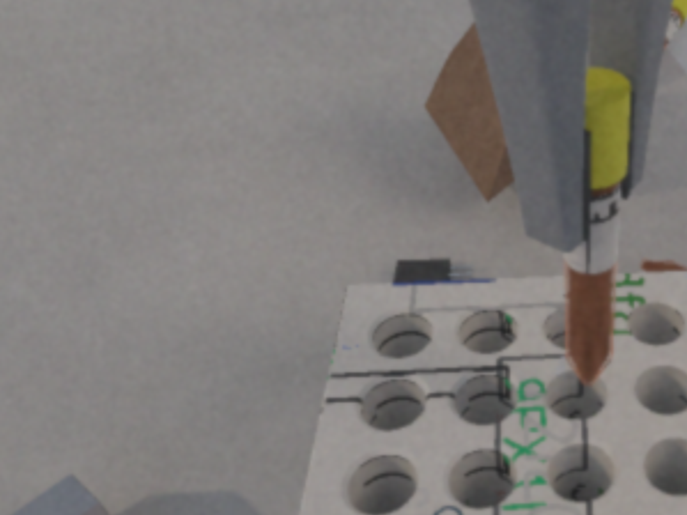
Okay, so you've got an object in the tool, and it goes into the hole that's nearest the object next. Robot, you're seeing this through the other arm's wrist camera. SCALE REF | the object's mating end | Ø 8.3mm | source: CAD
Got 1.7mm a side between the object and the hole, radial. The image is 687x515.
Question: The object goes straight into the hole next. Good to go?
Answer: Not yet. Shift the object 0.2 cm to the left and 0.4 cm further from the camera. Then guide it straight in.

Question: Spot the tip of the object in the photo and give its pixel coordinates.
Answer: x=588, y=381

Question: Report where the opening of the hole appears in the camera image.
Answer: x=576, y=391

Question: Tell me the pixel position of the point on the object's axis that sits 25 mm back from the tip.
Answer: x=590, y=279

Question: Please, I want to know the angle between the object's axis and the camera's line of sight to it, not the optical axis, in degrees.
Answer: 40.2

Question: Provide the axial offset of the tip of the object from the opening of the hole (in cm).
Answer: 0.7

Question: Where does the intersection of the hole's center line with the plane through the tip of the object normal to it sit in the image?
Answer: x=576, y=365

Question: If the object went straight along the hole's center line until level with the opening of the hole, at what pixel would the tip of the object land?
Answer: x=588, y=407

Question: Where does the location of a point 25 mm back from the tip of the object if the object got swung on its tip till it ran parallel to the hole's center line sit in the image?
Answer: x=589, y=281
